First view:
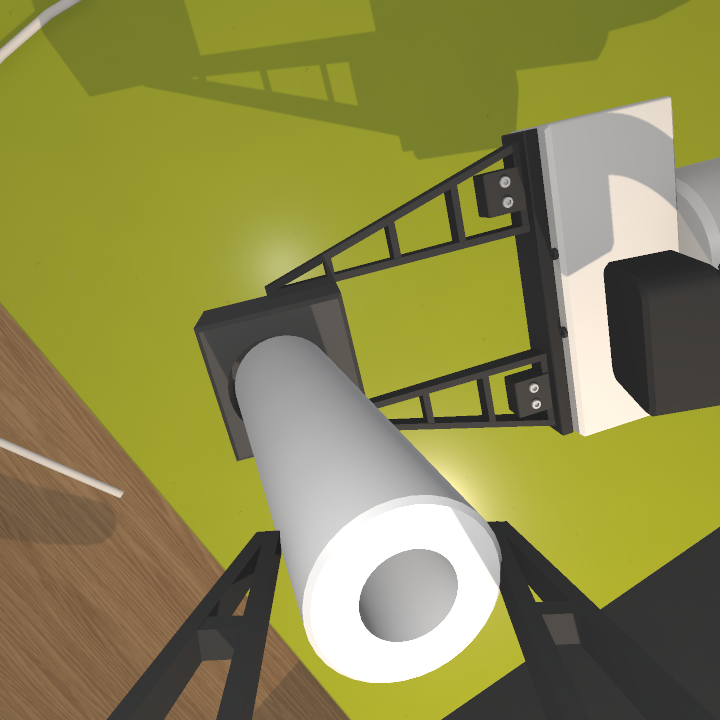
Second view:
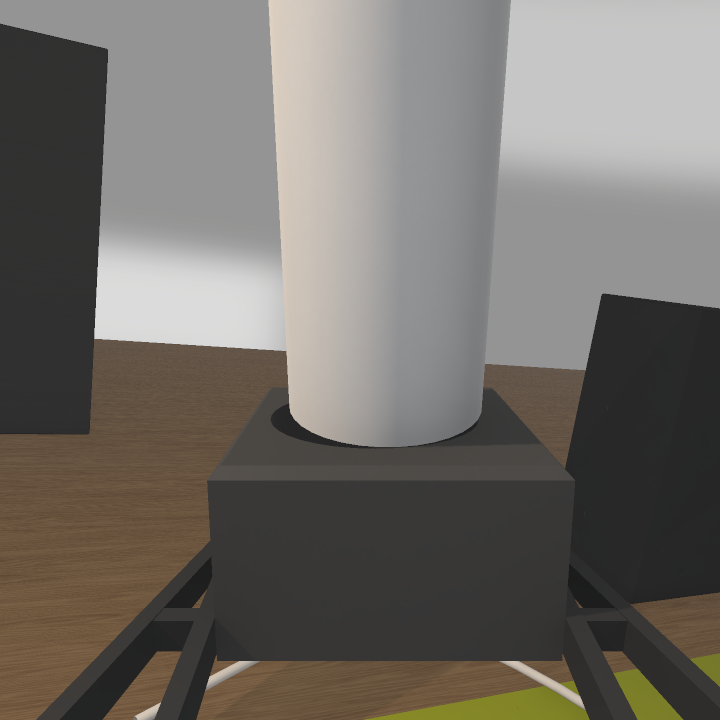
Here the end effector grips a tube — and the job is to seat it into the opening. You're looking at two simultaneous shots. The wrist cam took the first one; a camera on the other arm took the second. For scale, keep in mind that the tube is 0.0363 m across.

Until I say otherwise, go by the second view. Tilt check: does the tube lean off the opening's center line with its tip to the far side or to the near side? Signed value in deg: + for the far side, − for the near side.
9
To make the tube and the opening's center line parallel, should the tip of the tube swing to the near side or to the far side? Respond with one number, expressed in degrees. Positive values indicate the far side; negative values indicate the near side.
-9
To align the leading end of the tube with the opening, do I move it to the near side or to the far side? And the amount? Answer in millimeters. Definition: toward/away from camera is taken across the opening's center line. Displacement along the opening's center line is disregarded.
1.5 mm to the far side
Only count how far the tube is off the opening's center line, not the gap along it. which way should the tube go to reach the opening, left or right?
left
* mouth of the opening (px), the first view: (282, 387)
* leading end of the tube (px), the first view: (285, 384)
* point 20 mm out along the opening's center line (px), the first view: (282, 406)
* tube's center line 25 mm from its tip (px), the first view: (298, 405)
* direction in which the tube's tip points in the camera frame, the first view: [-0.29, -0.25, 0.92]
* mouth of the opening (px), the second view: (374, 415)
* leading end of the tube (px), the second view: (385, 401)
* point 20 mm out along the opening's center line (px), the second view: (374, 312)
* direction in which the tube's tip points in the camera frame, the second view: [0.00, 0.94, 0.35]
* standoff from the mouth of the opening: 3.0 mm
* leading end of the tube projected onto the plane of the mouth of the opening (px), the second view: (385, 417)
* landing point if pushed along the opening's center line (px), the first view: (285, 381)
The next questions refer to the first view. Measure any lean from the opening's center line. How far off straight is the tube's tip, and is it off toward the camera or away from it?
2°, away from the camera
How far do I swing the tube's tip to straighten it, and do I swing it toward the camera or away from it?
2°, toward the camera
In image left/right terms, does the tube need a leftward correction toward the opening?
Yes
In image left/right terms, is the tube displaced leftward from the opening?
No
